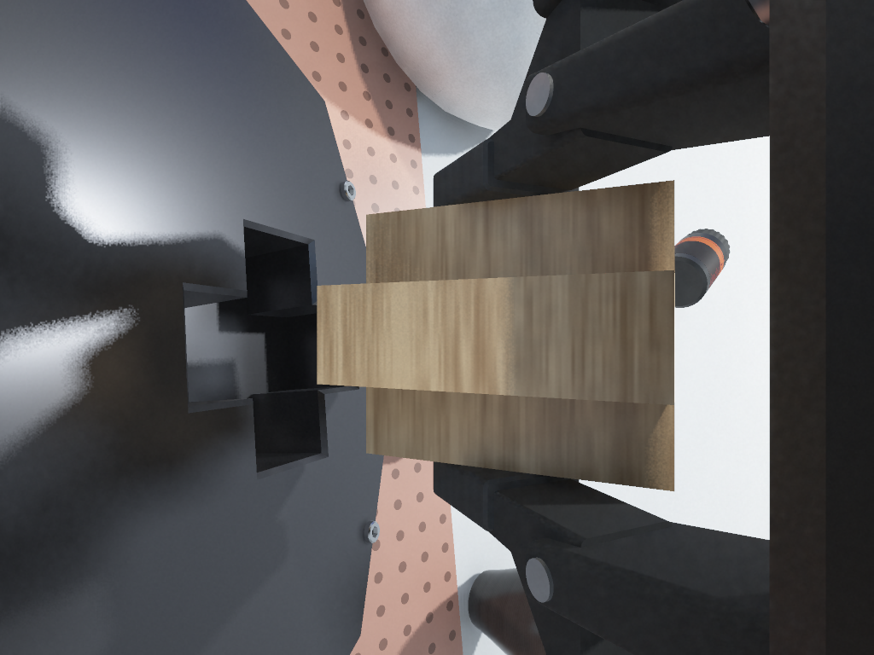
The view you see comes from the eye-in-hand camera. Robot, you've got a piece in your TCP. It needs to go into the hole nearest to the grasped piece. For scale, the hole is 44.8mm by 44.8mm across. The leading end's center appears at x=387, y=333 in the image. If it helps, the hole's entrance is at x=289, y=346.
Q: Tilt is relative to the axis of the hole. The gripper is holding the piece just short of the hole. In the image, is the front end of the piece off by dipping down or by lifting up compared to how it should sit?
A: up
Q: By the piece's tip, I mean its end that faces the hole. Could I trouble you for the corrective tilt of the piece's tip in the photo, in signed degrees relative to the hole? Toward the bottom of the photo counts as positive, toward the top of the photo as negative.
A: +6°
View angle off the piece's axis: 59 degrees
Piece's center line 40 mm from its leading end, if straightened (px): x=614, y=307
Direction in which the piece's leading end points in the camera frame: [-0.91, 0.00, 0.43]
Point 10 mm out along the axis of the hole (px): x=330, y=342
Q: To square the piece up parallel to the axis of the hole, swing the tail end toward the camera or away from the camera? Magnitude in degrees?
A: Away, 1 degree
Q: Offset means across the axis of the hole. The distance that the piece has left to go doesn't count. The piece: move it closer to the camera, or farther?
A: Closer
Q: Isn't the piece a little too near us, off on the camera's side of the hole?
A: No
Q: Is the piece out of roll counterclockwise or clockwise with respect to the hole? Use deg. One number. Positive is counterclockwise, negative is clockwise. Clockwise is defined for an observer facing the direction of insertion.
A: +2
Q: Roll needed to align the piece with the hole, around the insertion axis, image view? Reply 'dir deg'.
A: cw 2
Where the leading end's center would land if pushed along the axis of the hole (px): x=299, y=343
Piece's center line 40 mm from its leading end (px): x=616, y=334
